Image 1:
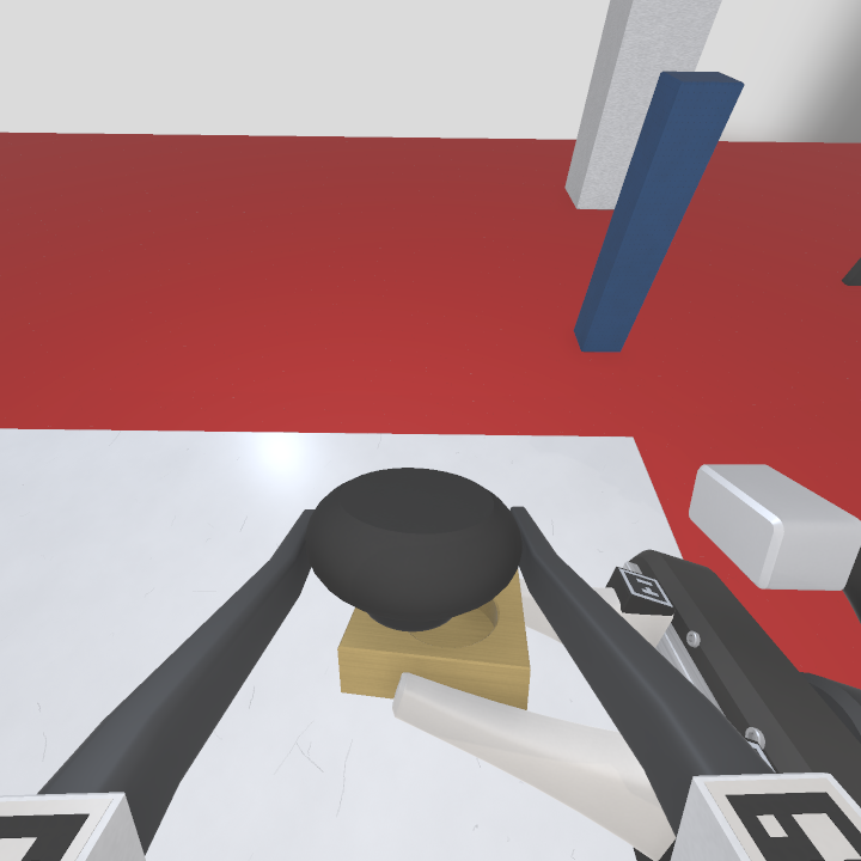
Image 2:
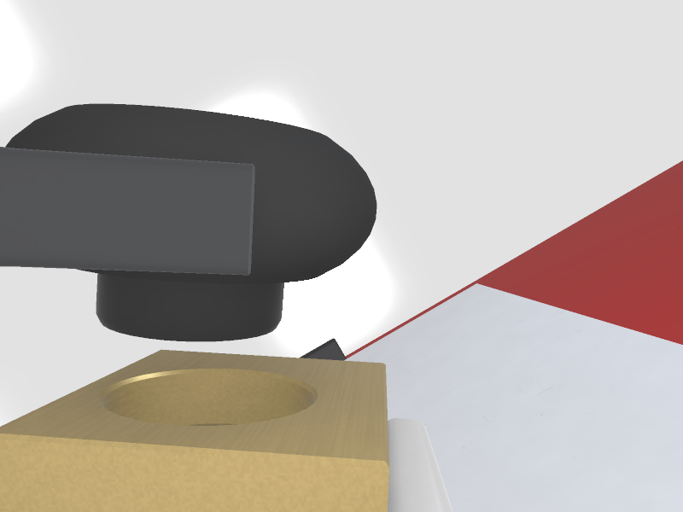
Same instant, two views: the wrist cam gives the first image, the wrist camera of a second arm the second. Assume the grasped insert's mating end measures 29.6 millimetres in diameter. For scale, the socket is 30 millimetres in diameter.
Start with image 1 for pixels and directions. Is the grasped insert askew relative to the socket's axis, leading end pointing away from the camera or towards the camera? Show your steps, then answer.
Leading end at [410, 595]
30 mm back along its center line: [416, 500]
If it were straight, that would be at [409, 501]
The difference has a component of 1.8 px away from the camera
At about 1.72 px/mm, that's 1.8 / 1.72 = 1.0 mm
Its rear end leans asin(1.0 / 30) = 2° that way, so its leading end points towards the camera
Final answer: towards
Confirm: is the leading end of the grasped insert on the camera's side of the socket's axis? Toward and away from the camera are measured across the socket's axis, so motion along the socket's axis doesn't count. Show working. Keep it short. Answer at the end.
Image 1: leading end at [410, 595], socket at [448, 607]
Image 2: leading end at [191, 320], socket at [212, 391]
Let g be the gap along the axis, d the offset away from image 1's camera, and s the offset to the right in image 1
s ≈ -11.2 mm
In image 1 it looks 2.6 mm out along the axis: 0.76 g + 0.65 d + 0.03 s = 2.6
In image 2 it looks -3.9 mm across the axis (right is positive): 0.99 d - 0.15 s = -3.9
Solving: g = 8.7 mm, d = -5.6 mm
Final answer: yes
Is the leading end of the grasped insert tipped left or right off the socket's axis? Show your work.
Leading end at [410, 595]
30 mm back along its center line: [416, 500]
If it were straight, that would be at [409, 501]
The difference has a component of 7.1 px right
At about 3.73 px/mm, that's 7.1 / 3.73 = 1.9 mm
Its rear end leans asin(1.9 / 30) = 4° that way, so its leading end points left
Final answer: left
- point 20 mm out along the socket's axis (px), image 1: [449, 550]
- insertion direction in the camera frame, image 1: [0.00, 0.96, 0.30]
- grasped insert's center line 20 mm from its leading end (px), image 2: [199, 200]
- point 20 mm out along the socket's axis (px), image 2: [218, 256]
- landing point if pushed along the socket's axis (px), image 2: [189, 373]
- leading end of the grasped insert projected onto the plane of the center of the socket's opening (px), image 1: [411, 620]
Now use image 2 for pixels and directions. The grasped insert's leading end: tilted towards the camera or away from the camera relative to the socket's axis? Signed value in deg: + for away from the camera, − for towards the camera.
+4
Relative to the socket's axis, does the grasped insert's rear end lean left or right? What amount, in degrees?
1 degree right
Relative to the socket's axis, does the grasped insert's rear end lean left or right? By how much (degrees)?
1 degree right
